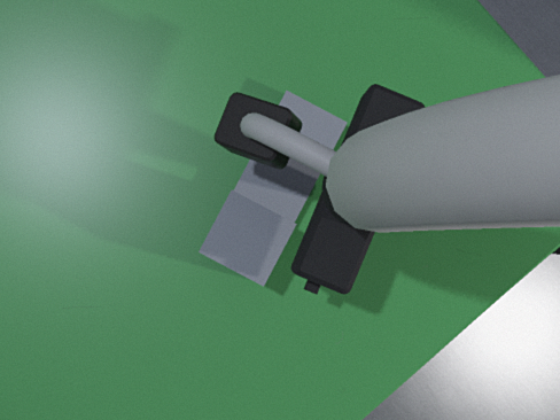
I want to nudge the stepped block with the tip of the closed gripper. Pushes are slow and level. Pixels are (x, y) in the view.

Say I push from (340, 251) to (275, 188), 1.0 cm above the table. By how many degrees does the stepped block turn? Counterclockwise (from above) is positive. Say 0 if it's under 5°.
21
